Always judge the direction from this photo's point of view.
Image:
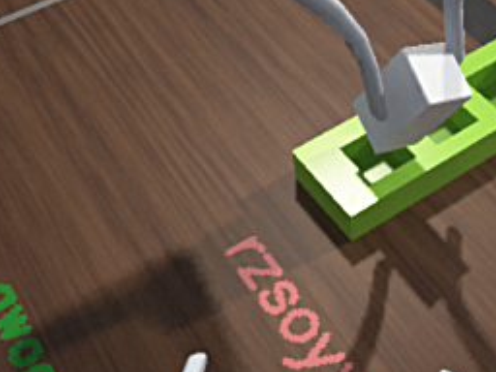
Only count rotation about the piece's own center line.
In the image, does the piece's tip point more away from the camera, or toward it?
Away
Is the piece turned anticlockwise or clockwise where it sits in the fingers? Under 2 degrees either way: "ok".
Clockwise
